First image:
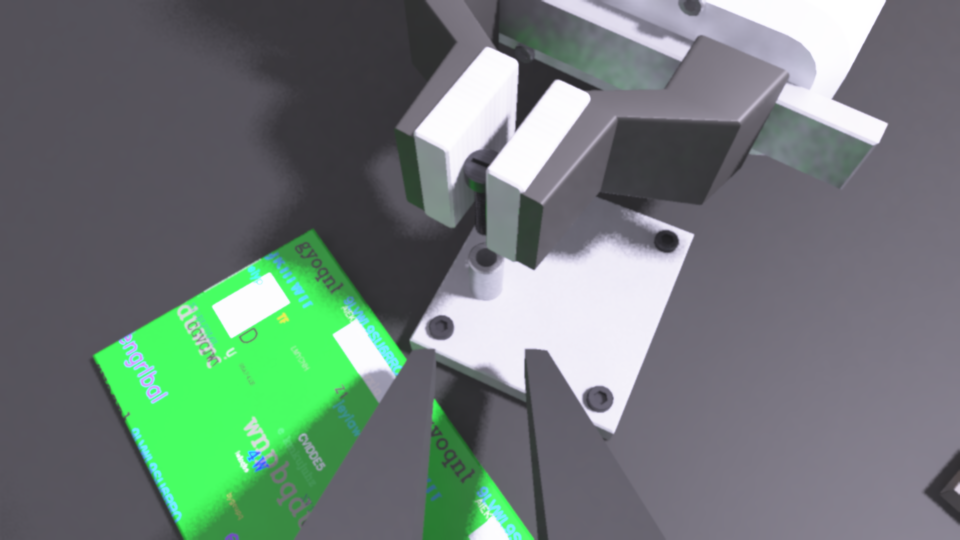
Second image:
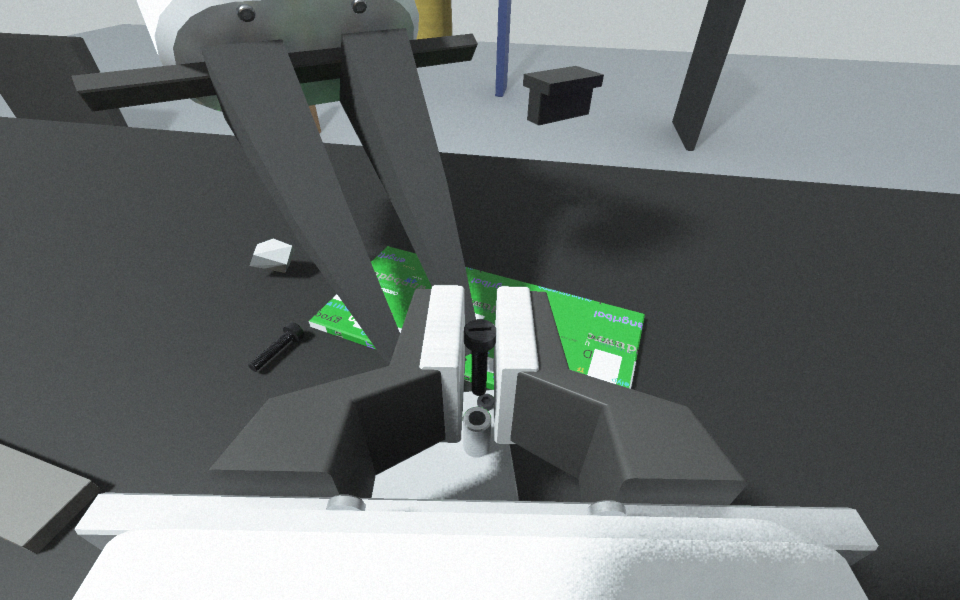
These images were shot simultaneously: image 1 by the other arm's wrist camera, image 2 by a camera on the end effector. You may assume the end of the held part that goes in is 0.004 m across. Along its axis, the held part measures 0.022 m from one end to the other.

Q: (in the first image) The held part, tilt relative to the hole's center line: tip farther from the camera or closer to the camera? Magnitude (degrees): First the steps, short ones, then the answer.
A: If it were straight, the held part would be seen about 31° from end-on
It's seen about 31° from end-on
Its top leans 31 - 31 = 0°
So: 0 deg

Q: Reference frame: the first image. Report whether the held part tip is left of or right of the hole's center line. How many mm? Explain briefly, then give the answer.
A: Tip at [484, 227], hole at [486, 257]
Gap along the axis ≈ 12.5 mm
Pushed straight in, it lands at [484, 256]
Its miss has a component of 1.5 px left
Scale that way ≈ 4.53 px/mm
Offset = 1.5 / 4.53 = 0.3 mm
So: left, 0.3 mm

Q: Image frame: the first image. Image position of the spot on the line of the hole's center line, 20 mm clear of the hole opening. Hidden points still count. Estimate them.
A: [486, 208]

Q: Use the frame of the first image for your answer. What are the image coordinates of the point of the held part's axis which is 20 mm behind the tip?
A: [484, 171]

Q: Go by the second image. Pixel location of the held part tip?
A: [478, 390]

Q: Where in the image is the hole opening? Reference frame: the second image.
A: [477, 418]

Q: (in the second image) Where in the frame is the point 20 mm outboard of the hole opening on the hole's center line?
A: [477, 371]

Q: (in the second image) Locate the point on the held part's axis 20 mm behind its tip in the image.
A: [479, 335]

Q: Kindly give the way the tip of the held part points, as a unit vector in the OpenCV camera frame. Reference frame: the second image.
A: [-0.01, 0.76, 0.65]

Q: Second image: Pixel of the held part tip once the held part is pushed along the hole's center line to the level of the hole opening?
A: [478, 417]
